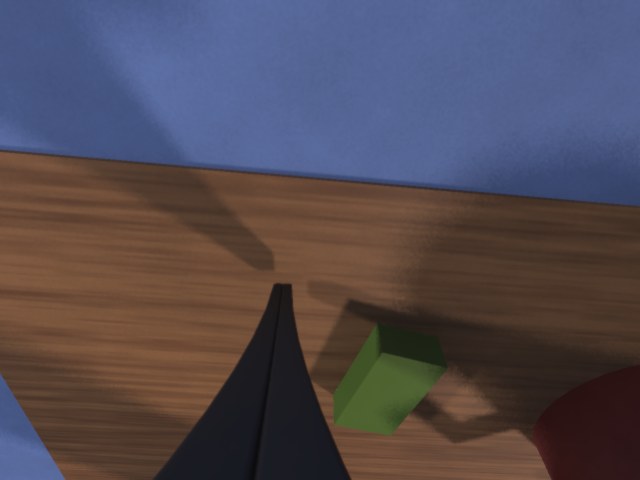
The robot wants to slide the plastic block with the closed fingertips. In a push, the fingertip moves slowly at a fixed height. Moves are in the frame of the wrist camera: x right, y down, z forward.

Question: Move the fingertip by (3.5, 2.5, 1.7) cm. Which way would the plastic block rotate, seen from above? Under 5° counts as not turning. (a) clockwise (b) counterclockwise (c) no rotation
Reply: a

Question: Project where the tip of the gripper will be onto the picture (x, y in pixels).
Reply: (389, 356)

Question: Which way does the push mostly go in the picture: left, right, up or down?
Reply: right

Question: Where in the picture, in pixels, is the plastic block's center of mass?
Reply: (384, 382)

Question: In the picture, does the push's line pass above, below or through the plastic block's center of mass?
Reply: Above it
